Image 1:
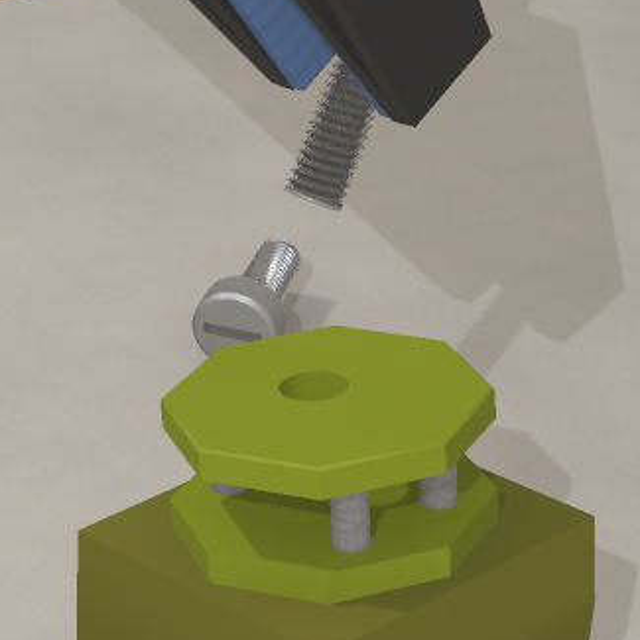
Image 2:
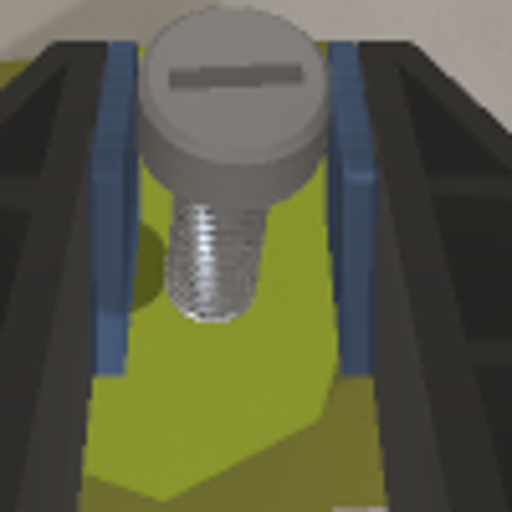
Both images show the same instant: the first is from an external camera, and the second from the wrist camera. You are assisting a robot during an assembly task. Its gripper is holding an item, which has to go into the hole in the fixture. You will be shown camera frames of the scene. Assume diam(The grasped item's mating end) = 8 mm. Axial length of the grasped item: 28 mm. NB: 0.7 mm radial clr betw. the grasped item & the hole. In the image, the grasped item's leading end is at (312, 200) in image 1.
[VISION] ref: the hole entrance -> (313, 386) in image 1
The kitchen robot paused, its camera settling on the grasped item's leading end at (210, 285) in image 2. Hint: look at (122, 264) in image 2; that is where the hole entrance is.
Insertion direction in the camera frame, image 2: [-0.04, 0.33, 0.94]
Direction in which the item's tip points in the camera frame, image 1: [-0.36, 0.92, 0.18]

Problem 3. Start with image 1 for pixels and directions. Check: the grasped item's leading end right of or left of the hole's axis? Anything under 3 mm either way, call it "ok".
ok

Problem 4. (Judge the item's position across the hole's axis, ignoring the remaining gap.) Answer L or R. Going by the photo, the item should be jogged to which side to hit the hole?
L

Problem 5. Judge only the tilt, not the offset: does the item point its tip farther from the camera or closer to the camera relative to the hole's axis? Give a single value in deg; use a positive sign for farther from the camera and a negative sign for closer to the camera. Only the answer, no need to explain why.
-16
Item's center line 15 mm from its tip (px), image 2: (223, 181)
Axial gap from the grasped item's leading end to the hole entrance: 29.8 mm

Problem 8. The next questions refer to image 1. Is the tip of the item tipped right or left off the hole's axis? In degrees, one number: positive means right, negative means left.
-24

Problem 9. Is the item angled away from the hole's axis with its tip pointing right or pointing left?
Left

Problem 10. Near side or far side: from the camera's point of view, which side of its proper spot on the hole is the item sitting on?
Near side

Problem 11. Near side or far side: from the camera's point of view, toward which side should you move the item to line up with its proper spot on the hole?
Far side
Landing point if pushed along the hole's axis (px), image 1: (326, 413)
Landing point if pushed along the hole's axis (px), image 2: (200, 306)
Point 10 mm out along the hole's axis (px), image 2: (121, 256)
